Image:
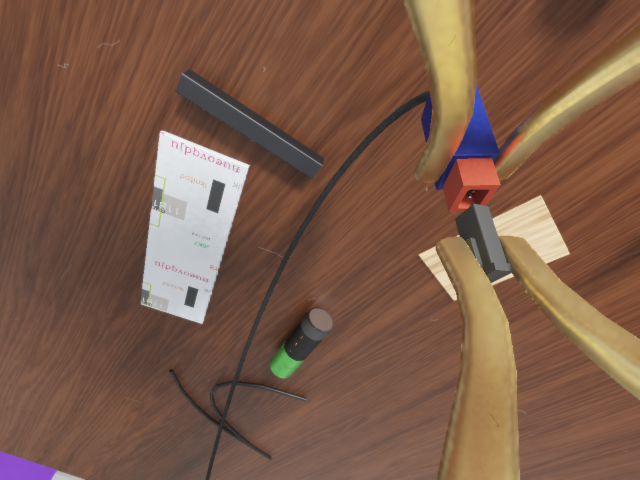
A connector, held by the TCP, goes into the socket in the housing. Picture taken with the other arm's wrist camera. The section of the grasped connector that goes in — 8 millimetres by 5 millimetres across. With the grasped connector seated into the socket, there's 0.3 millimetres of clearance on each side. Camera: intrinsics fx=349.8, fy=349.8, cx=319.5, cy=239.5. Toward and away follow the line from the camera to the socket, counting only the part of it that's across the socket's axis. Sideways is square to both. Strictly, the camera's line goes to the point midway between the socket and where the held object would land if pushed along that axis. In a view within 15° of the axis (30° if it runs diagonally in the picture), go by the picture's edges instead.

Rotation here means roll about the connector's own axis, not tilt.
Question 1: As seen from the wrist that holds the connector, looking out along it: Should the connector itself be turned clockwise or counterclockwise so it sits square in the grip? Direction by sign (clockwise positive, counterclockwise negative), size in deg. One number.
-18
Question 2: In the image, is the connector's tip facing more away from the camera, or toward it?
Away
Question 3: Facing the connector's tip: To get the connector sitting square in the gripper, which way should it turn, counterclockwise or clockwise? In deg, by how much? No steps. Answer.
Clockwise, 18°
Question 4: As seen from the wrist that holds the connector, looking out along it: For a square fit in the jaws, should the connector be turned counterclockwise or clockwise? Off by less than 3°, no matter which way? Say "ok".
Counterclockwise
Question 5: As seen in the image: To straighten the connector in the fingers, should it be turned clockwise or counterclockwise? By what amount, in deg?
Counterclockwise, 18°
